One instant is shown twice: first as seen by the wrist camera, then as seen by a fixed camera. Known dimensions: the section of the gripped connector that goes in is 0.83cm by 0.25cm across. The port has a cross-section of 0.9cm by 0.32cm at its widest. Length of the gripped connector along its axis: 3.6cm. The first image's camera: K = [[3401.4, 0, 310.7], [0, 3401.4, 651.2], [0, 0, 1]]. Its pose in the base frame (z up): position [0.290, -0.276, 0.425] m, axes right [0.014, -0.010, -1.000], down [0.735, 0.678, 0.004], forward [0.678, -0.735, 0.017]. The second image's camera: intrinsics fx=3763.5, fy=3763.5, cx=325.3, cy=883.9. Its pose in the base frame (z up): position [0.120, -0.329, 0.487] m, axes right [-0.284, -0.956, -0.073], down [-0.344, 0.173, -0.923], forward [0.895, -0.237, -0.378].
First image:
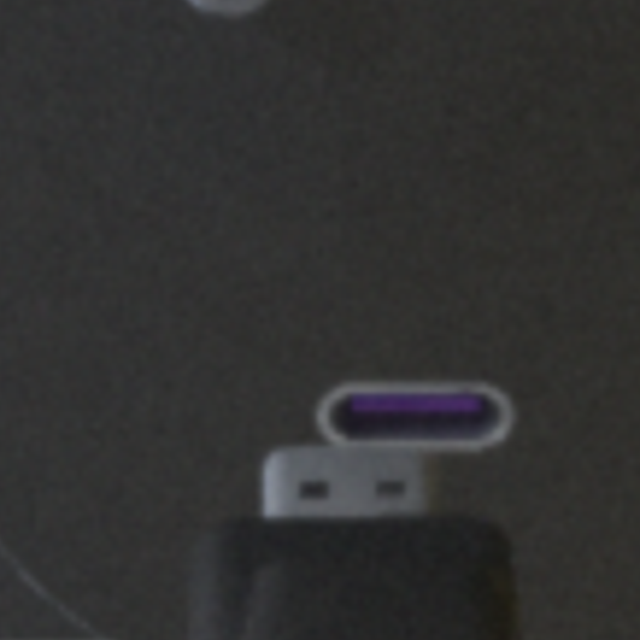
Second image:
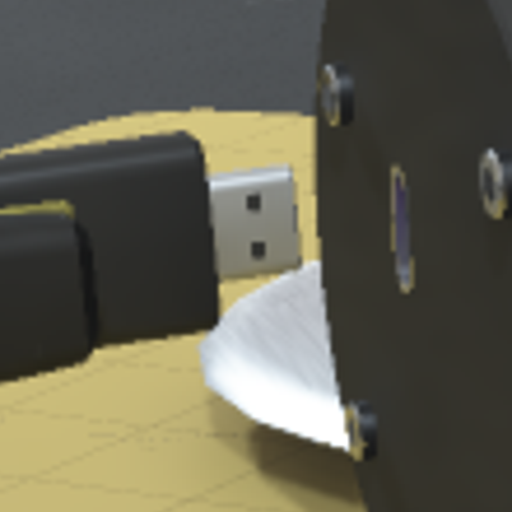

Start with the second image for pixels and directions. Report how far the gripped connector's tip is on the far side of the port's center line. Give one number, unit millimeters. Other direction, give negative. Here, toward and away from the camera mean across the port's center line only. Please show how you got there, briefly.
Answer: The second image: tip at (295, 217), port at (401, 230)
The first image: tip at (351, 462), port at (415, 416)
Let g be the gap along the axis, d the offset away from the second image's camera, and s the offset downward in the second image
s ≈ -2.1 mm
In the second image it looks 7.9 mm out along the axis: 0.96 g + 0.28 d = 7.9
In the first image it looks 2.2 mm out along the axis: 0.63 g + 0.76 d - 0.16 s = 2.2
Solving: g = 9.9 mm, d = -5.8 mm
Answer: -5.8

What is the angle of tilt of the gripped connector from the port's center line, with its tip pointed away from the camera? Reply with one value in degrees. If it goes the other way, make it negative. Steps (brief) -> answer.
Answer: If it were straight, the gripped connector would be seen about 75° from end-on
It's seen about 78° from end-on
Its tail end leans 78 - 75 = 3° farther from the camera, so its tip points closer to the camera
Answer: -3

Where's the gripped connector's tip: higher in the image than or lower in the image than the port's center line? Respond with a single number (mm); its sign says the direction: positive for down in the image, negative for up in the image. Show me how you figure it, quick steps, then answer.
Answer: Tip at (295, 217), port at (401, 230)
Gap along the axis ≈ 9.9 mm
Pushed straight in, it lands at (418, 200)
Its miss has a component of 26.9 px up in the image
Scale that way ≈ 13.08 px/mm
Offset = 26.9 / 13.08 = 2.1 mm
Answer: -2.1

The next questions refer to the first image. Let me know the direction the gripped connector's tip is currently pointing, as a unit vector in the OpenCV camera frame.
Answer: [-0.01, -0.71, 0.70]

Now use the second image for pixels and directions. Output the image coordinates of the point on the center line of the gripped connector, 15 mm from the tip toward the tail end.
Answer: (102, 245)

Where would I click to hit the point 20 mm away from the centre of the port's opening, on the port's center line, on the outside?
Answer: (154, 264)

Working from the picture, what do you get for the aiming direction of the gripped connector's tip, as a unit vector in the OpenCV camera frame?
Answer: [0.97, -0.17, 0.19]

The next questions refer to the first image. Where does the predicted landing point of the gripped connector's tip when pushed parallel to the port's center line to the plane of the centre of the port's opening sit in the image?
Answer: (351, 337)
